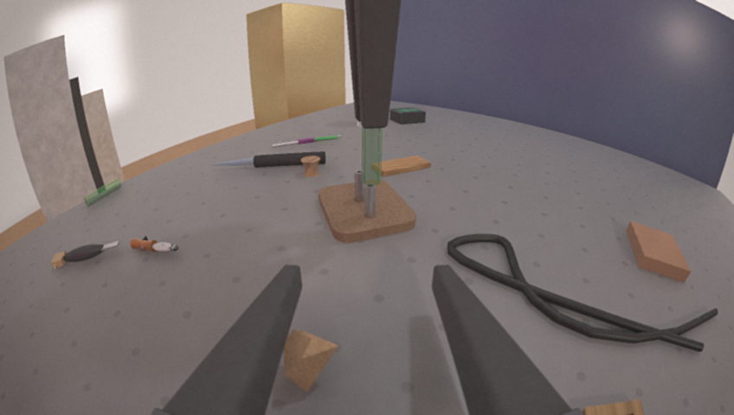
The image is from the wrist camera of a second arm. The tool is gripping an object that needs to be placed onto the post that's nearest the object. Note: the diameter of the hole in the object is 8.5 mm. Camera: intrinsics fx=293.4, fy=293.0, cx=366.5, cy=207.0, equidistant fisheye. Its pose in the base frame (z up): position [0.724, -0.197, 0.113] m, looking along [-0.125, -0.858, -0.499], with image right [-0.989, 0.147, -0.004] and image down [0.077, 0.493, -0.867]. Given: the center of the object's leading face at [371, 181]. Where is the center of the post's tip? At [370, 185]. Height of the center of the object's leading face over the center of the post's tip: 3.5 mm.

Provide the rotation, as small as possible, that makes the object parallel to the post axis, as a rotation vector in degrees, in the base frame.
[2, 0, 0]
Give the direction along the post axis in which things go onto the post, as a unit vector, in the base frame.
[0.00, 0.00, -1.00]
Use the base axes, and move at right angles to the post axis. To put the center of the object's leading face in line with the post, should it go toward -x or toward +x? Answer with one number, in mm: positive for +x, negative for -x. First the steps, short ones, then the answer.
Move to the right ≈ -0.8 mm, along [-0.99, 0.16, 0.00]
Move away from the viewer ≈ 1.5 mm, along [-0.16, -0.99, 0.00]
x: -0.8 × -0.99 + 1.5 × -0.16 = 0.6 mm
So: 0.6
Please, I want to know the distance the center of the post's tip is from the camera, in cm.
19.0 cm
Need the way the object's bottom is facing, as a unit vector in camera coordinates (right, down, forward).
[-0.01, 0.85, 0.52]
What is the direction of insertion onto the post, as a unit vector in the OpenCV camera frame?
[0.00, 0.87, 0.50]
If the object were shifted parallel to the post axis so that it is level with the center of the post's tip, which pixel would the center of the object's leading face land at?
[371, 186]
